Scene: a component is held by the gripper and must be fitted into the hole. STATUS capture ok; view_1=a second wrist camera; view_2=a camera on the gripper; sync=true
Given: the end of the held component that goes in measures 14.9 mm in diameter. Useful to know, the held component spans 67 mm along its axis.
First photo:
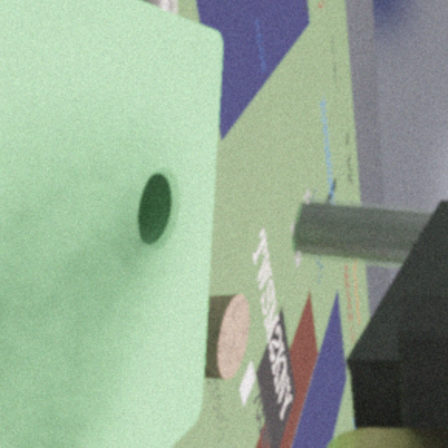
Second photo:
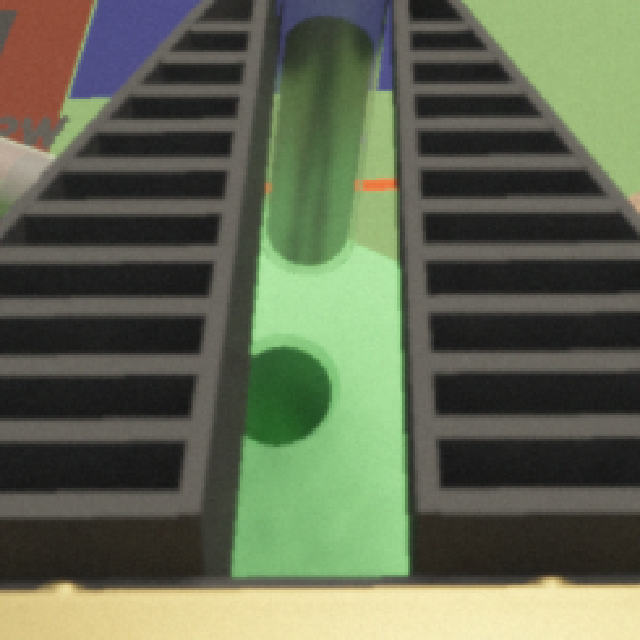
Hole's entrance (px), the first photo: [160, 208]
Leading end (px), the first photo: [299, 226]
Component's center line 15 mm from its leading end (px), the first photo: [359, 232]
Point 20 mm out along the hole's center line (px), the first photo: [242, 209]
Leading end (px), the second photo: [306, 238]
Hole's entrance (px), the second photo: [279, 388]
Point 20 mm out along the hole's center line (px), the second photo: [275, 301]
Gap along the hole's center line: 33.5 mm
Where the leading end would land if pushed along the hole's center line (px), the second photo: [310, 388]
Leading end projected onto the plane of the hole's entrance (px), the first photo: [164, 225]
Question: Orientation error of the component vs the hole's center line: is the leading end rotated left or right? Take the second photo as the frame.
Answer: Left
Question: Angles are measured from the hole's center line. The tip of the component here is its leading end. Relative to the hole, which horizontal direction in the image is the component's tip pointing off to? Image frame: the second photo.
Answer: Left
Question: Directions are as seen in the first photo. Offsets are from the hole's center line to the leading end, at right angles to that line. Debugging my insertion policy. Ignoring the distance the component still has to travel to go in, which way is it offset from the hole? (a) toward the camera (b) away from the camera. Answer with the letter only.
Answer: b
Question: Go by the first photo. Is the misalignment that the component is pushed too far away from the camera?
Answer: Yes
